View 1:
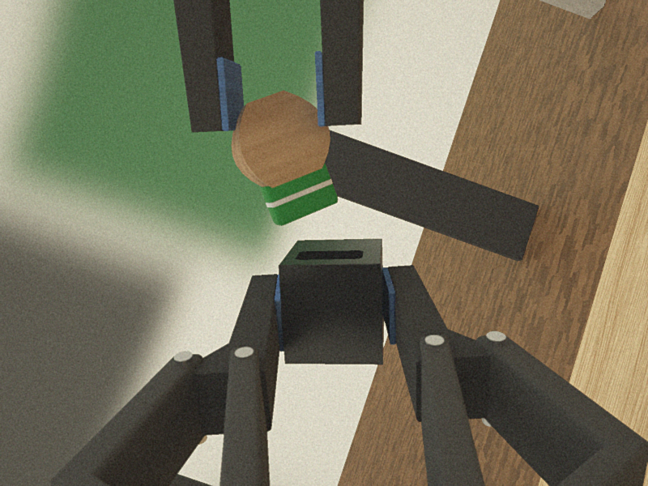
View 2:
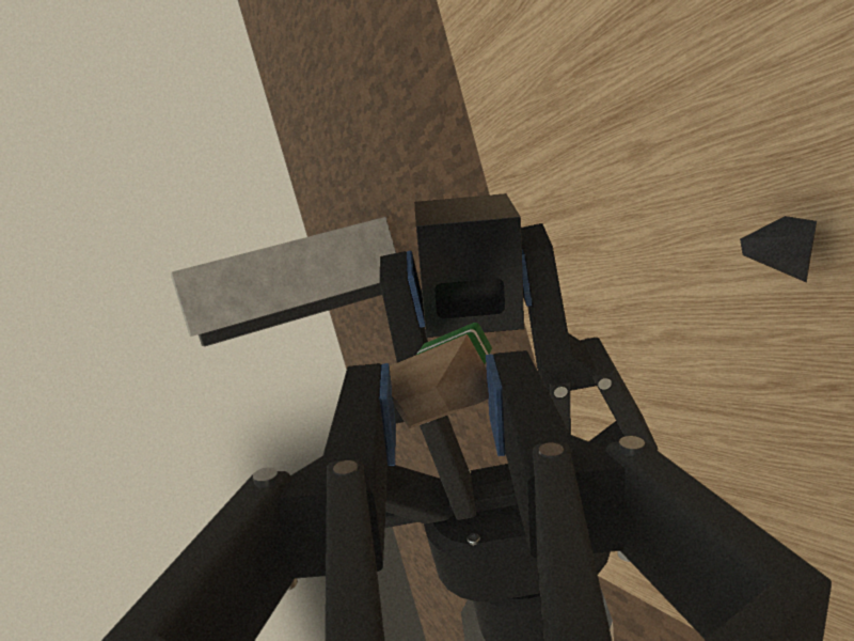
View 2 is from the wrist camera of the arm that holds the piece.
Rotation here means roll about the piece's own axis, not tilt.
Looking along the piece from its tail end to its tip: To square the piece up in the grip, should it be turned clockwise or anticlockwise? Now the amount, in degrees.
25 degrees clockwise

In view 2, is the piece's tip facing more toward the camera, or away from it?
away
